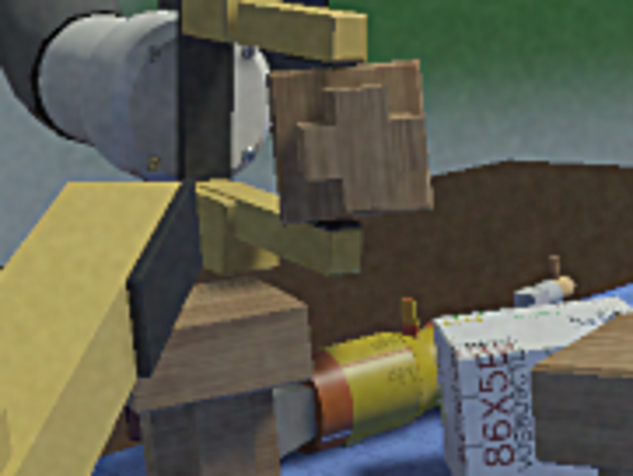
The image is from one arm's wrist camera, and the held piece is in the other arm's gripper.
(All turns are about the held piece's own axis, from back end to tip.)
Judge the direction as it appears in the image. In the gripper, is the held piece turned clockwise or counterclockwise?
Counterclockwise
